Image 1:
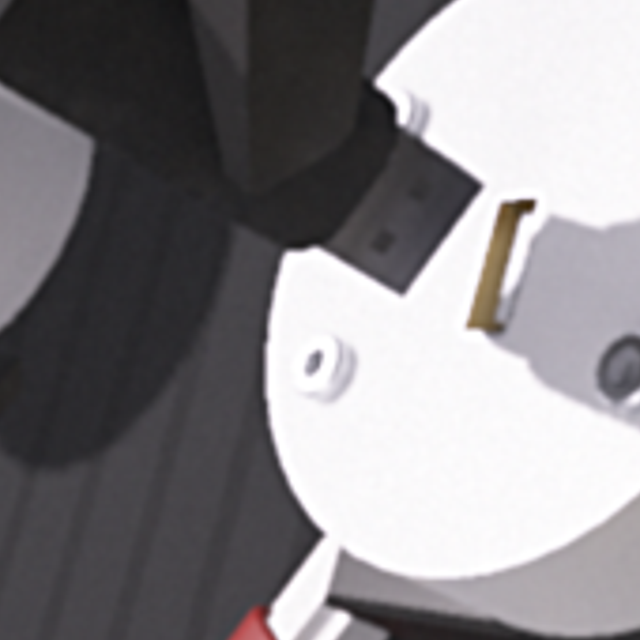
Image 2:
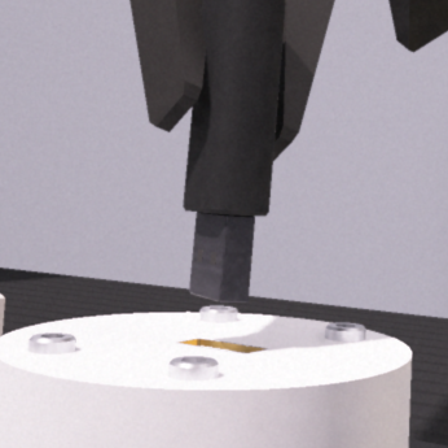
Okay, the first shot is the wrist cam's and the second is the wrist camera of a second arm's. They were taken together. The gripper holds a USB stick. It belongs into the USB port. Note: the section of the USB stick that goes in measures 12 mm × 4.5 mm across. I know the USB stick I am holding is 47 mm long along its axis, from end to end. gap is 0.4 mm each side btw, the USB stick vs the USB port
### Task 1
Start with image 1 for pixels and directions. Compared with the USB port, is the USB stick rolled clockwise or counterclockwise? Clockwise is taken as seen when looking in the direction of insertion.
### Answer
Clockwise
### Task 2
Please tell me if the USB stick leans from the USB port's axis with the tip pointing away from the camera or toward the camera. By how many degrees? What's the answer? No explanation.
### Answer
Away, 3 degrees
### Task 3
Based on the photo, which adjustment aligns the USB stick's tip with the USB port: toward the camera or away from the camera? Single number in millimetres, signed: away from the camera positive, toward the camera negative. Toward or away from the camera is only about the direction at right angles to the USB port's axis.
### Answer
-1.4
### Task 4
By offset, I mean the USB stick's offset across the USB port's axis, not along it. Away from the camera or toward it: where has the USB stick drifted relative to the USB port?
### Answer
Away from it
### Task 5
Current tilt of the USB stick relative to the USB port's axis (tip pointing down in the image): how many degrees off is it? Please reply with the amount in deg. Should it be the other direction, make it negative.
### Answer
1
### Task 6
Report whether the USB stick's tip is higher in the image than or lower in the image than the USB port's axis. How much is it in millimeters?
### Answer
Lower, 0.6 mm
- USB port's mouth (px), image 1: (501, 264)
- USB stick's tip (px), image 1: (433, 232)
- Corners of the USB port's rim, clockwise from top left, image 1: (498, 198), (542, 194), (504, 334), (460, 334)
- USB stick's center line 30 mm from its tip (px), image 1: (176, 71)
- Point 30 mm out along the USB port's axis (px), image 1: (242, 111)
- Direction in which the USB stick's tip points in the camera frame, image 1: [0.71, 0.43, 0.56]
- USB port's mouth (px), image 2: (221, 346)
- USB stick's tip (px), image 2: (217, 298)
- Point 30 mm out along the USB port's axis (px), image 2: (233, 136)
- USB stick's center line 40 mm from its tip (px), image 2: (241, 24)
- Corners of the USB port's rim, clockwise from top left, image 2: (175, 342), (198, 338), (268, 349), (246, 354)
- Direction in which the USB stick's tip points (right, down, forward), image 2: [-0.06, 0.98, -0.17]
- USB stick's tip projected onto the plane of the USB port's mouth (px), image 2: (214, 347)
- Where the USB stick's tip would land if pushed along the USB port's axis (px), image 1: (488, 264)
